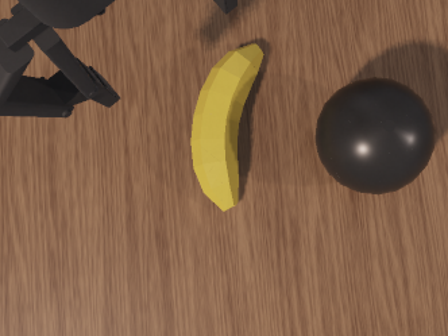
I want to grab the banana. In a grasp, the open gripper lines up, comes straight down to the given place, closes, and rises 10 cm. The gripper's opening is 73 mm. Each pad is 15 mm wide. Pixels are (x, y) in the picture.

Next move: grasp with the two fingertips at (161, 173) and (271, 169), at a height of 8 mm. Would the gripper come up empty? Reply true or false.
false
